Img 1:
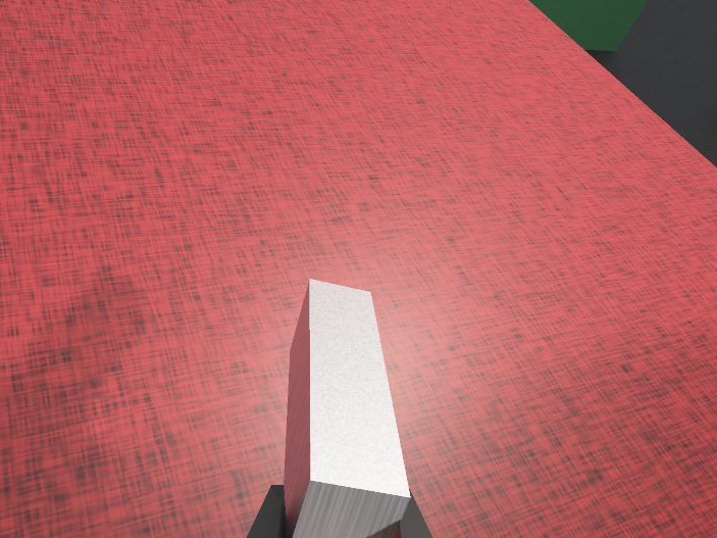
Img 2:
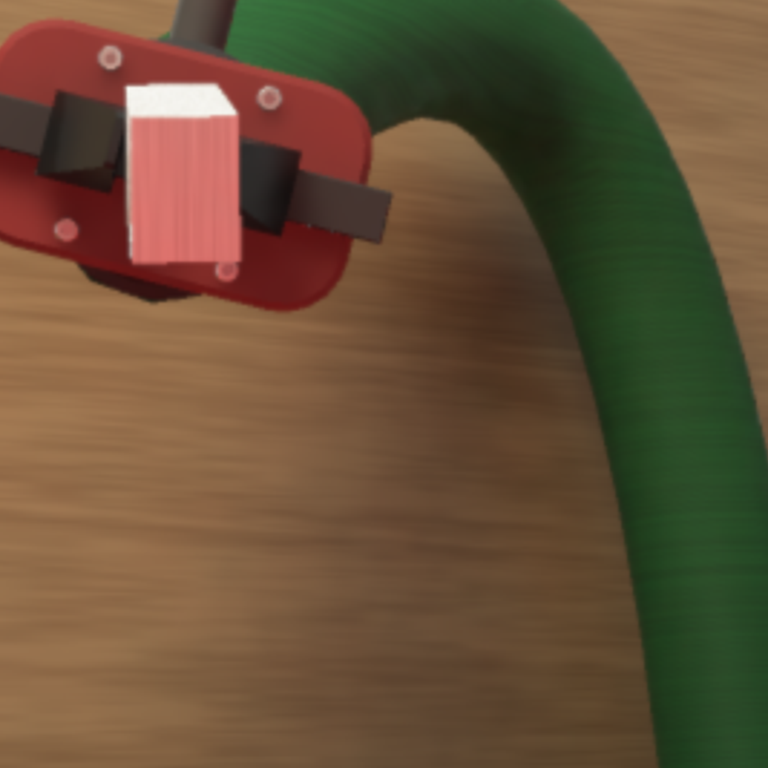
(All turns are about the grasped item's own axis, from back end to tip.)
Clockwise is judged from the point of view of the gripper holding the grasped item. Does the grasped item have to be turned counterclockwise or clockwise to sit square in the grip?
Counterclockwise
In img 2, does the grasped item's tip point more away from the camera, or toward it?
Toward
